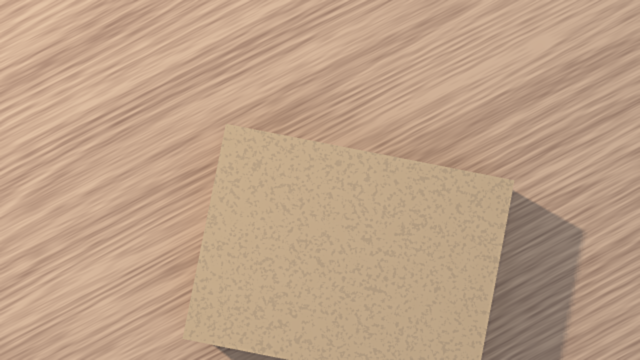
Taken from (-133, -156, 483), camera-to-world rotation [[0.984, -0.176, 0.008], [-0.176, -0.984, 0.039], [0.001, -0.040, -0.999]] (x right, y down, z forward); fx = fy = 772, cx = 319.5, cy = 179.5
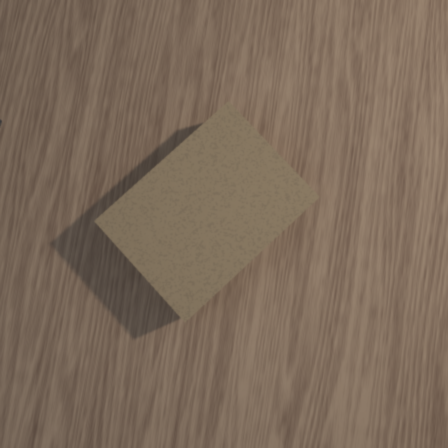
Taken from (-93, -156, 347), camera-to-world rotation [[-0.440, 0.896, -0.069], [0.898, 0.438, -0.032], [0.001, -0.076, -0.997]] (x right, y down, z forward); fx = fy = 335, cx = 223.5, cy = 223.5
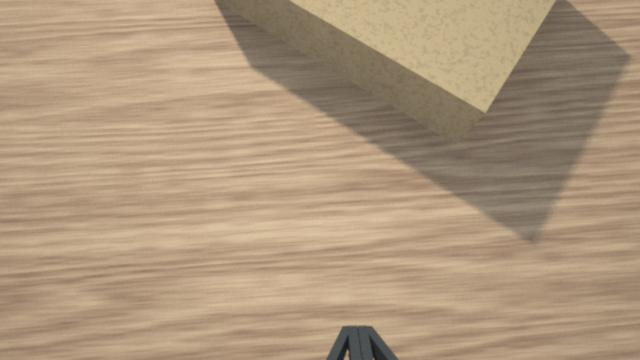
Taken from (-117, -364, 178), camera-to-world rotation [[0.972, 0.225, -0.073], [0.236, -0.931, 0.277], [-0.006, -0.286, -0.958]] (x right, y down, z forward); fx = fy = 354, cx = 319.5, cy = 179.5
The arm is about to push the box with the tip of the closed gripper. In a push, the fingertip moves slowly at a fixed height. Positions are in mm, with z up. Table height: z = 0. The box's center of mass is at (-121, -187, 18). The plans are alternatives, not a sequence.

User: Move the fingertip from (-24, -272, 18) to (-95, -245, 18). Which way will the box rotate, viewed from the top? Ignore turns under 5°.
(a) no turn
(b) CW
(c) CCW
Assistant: b

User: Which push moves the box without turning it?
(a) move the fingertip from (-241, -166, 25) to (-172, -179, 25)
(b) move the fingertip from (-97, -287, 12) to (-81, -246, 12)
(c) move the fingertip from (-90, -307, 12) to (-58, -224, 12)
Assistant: (a)

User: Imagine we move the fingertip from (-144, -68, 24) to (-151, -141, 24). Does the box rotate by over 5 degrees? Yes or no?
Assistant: Yes

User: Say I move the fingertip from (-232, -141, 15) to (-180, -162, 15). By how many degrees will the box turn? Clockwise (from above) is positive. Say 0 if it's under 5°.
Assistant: 0

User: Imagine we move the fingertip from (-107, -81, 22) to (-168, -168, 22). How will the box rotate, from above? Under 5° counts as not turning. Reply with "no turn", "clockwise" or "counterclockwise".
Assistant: counterclockwise

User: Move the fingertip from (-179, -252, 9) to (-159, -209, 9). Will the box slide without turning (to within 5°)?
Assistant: No.

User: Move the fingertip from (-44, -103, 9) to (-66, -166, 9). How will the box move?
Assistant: It slides, and turns clockwise by about 25° (seen from above).

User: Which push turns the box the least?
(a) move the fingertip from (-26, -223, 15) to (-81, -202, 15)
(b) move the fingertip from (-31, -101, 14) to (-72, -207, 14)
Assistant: (a)

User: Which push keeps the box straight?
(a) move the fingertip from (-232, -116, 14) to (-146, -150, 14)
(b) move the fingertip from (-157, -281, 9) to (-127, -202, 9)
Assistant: (b)

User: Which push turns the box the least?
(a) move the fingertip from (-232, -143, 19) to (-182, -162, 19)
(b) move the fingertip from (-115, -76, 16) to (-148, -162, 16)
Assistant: (a)
